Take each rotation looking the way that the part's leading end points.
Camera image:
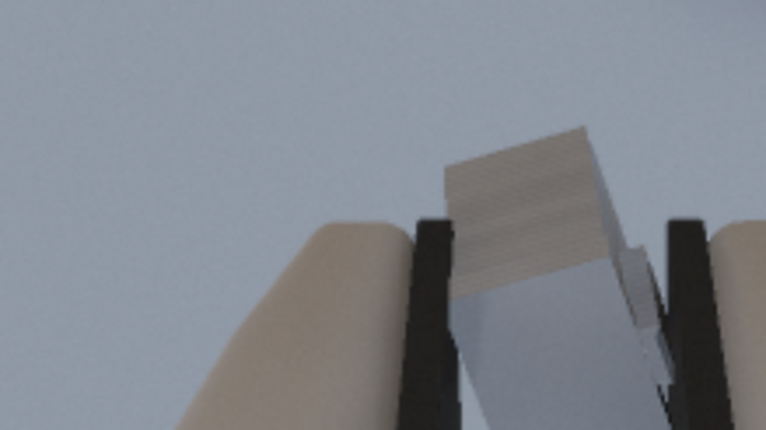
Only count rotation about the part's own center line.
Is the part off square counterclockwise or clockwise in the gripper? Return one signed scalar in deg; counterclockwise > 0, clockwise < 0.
16

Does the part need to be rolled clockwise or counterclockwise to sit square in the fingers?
Clockwise
